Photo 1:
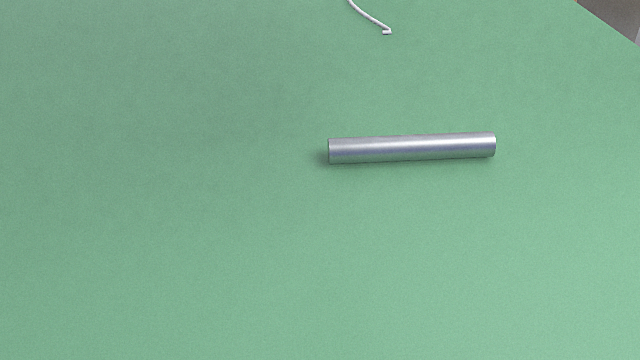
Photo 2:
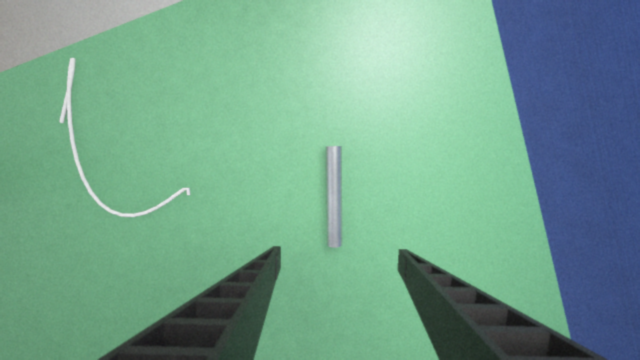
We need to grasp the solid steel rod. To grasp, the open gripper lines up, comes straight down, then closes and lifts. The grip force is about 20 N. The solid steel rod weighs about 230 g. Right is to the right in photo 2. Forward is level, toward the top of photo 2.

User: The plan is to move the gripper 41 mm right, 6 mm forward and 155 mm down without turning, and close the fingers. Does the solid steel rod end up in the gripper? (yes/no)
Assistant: no

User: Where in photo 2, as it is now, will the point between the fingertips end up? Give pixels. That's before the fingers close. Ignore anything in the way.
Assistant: (368, 195)

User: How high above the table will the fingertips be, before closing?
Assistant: 6 mm

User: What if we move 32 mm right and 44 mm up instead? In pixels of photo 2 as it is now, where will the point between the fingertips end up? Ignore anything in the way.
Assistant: (417, 302)

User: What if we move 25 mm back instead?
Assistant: (338, 297)
